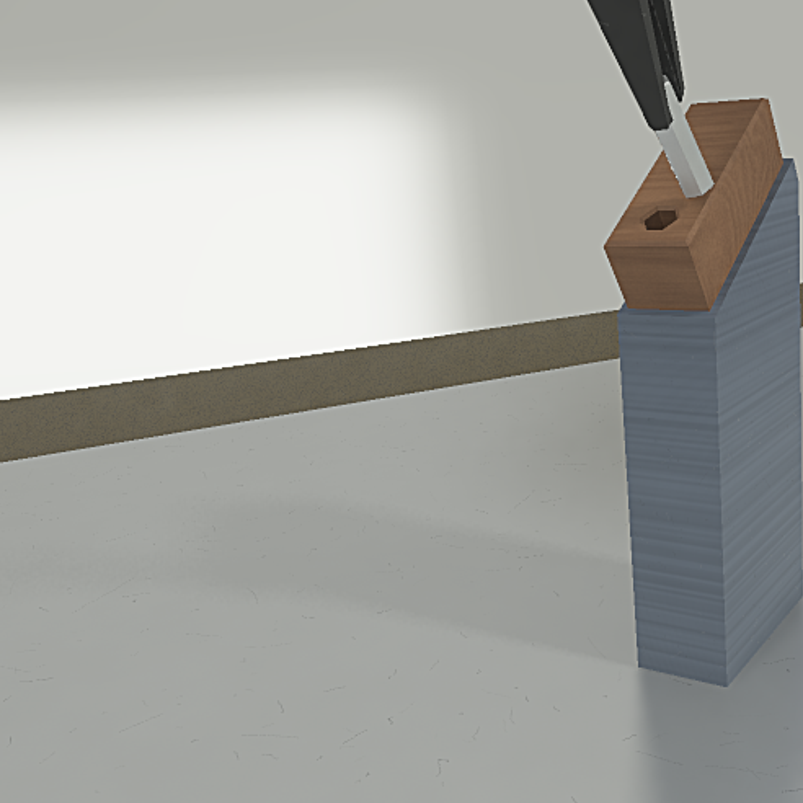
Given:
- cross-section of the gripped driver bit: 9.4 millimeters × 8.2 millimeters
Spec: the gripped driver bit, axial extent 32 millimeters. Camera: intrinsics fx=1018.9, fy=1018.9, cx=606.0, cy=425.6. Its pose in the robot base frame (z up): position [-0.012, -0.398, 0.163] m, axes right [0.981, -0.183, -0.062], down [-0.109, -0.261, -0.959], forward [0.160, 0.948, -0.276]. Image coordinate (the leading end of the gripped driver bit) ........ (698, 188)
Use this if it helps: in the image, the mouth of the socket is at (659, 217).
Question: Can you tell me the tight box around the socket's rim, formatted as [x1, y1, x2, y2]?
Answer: [643, 207, 676, 227]
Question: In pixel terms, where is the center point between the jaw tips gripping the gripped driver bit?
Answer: (668, 112)
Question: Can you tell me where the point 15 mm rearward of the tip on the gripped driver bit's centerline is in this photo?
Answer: (677, 142)
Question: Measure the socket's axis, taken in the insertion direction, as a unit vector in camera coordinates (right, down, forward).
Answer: [0.31, 0.67, 0.67]
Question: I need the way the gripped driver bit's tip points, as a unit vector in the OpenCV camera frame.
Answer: [0.41, 0.65, 0.64]
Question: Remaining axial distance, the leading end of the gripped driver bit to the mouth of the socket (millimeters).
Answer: 3.8 mm
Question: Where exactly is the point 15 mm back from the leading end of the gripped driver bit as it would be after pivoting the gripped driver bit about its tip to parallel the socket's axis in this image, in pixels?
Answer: (683, 140)
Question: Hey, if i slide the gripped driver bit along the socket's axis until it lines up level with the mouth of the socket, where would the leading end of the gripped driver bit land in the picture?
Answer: (702, 200)
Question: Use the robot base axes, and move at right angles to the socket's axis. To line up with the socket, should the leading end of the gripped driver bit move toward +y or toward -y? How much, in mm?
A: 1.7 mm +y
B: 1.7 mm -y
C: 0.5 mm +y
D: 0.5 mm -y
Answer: A
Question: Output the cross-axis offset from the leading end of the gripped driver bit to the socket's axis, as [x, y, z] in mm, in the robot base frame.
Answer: [-11.6, 1.7, -3.8]
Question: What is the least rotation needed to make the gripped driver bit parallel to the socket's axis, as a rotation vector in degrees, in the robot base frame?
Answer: [1, 5, 3]
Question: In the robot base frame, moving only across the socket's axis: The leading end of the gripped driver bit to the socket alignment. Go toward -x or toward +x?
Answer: -x
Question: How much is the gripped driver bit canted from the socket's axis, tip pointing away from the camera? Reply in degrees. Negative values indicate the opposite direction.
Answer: -1
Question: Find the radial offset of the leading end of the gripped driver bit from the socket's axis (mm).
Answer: 12.3 mm
